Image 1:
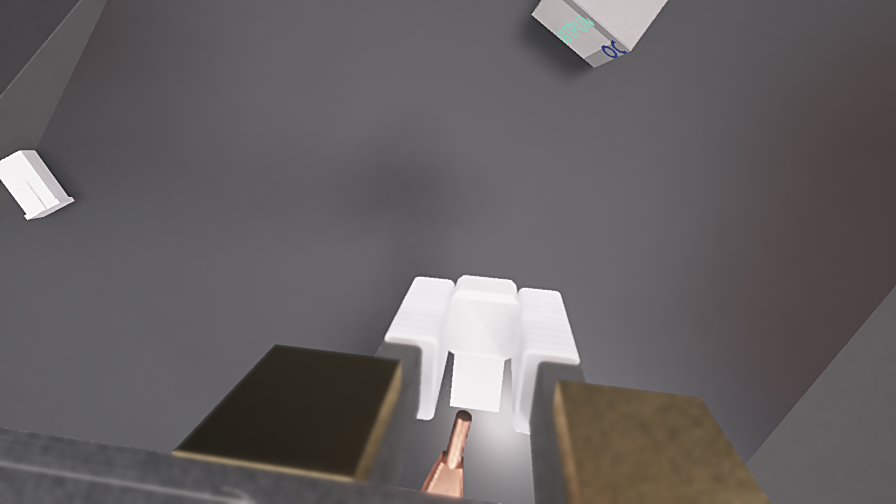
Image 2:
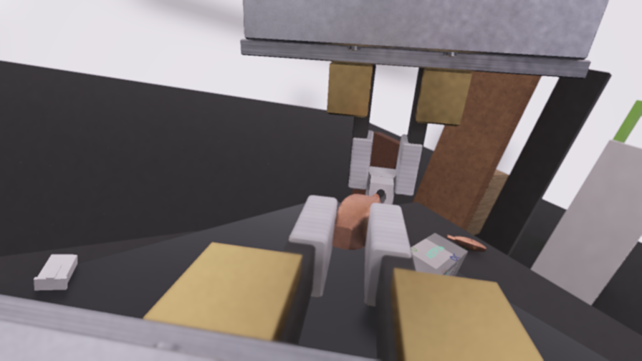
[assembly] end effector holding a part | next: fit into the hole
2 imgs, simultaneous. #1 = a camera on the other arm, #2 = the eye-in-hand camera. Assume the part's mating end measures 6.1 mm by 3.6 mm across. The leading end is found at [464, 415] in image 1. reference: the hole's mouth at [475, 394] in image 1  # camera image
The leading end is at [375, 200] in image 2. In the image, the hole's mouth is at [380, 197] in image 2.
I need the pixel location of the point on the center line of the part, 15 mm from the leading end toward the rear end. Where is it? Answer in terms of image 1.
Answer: [446, 480]
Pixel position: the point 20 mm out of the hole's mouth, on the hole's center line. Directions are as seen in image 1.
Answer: [467, 478]
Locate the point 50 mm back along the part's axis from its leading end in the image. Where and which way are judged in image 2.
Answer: [342, 236]
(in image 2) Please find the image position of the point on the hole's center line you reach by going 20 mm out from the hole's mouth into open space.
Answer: [379, 215]
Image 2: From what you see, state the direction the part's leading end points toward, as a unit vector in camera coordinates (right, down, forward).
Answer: [0.33, -0.13, 0.94]
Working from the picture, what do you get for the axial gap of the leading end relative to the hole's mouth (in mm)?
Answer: 5 mm
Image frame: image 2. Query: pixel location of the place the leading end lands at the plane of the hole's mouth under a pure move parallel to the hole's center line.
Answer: [375, 196]
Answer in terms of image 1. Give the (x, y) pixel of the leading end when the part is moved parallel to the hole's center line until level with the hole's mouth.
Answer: [466, 393]
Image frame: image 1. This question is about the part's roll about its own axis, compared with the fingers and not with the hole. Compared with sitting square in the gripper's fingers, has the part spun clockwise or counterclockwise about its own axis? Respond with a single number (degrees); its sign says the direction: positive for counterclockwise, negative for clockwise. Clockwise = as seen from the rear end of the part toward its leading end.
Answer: -1
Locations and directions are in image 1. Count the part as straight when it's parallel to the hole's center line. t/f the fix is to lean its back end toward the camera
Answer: false
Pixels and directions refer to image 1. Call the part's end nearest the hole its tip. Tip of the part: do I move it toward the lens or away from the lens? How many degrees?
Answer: Toward the lens, 7°
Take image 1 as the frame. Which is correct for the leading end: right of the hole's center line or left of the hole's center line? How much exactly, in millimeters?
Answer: Left, 2 mm
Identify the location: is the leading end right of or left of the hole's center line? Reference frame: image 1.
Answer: Left
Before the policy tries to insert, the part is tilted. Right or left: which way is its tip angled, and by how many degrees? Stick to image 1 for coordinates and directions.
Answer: Right, 9 degrees
